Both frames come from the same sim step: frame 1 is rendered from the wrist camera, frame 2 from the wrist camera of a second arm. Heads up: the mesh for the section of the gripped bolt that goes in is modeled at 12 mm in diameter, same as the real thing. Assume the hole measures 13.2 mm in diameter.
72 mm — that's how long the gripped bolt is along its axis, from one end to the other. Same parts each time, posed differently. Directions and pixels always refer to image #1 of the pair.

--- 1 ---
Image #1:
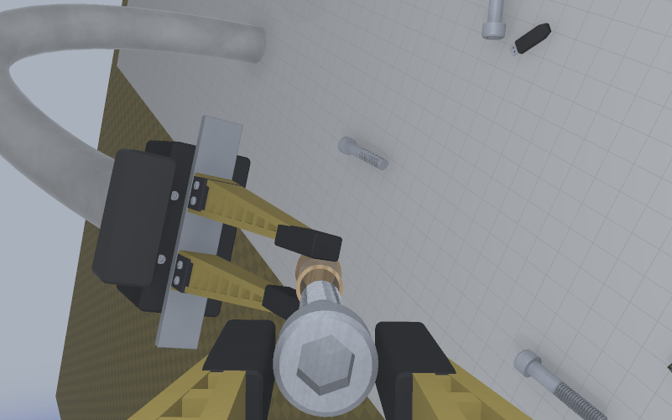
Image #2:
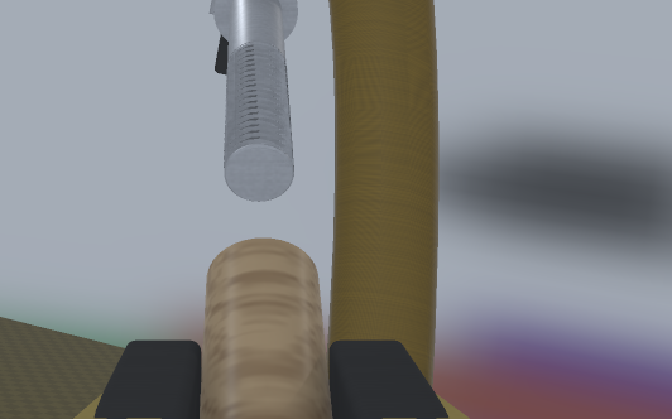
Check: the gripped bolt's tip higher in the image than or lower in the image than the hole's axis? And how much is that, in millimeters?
Higher, 0.1 mm
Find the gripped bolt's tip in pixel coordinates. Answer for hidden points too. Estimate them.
[320, 300]
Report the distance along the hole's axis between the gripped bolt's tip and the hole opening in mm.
25.9 mm

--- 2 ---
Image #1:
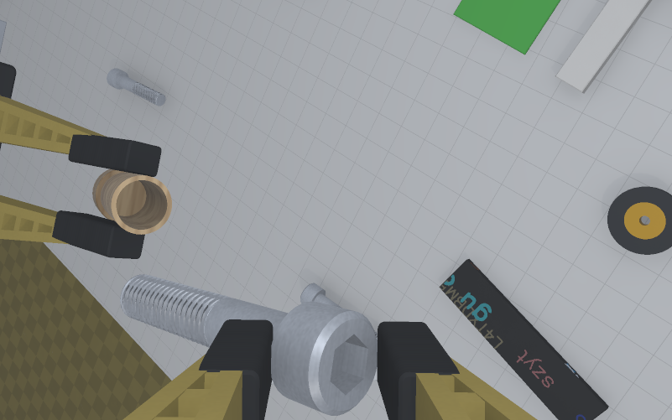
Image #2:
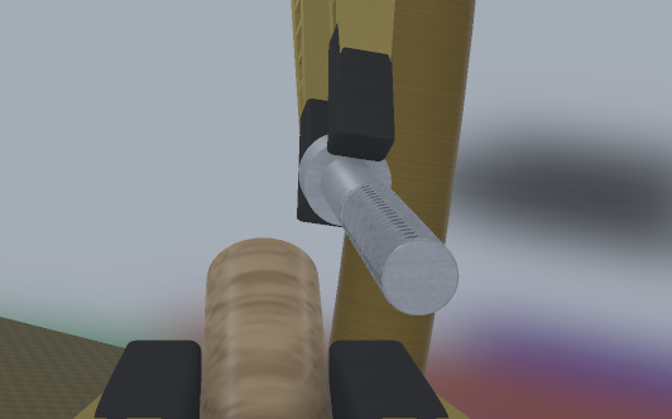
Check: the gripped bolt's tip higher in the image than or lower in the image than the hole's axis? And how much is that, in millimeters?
Lower, 23.5 mm
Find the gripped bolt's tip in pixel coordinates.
[139, 296]
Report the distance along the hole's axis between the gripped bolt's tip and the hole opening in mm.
4.3 mm

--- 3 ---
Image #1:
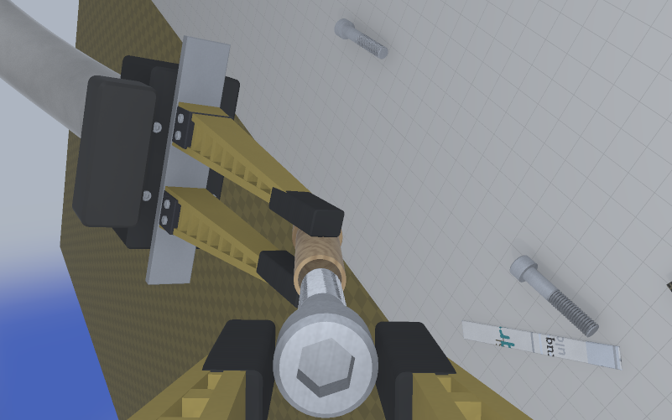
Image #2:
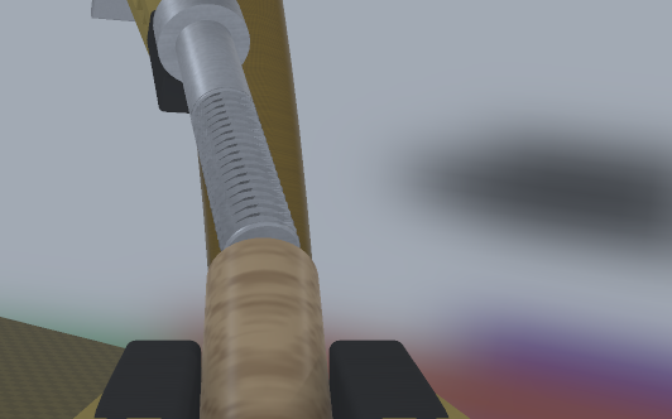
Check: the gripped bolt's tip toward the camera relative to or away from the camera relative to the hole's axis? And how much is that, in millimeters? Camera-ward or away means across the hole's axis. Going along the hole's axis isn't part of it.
Away, 0.1 mm
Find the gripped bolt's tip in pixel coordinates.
[320, 287]
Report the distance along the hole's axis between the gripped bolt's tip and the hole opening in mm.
6.0 mm

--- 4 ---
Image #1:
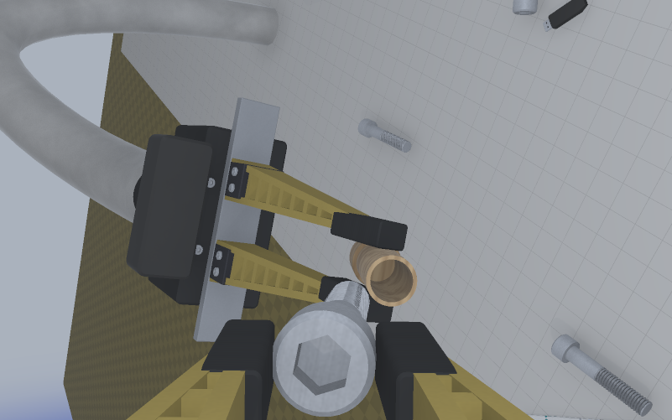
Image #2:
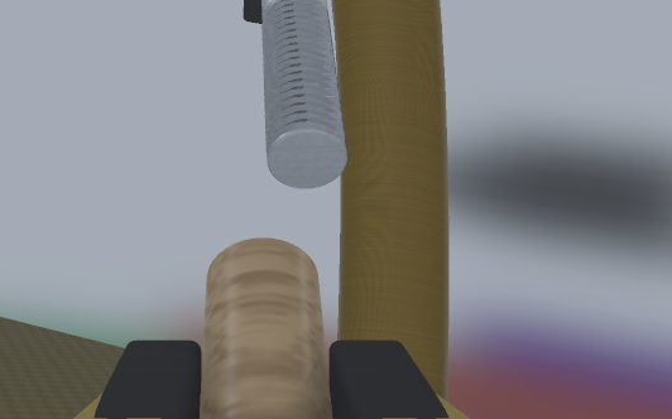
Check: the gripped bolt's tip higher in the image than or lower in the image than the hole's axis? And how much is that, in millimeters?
Lower, 4.1 mm
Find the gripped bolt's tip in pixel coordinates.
[349, 300]
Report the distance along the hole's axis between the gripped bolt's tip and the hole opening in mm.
11.3 mm
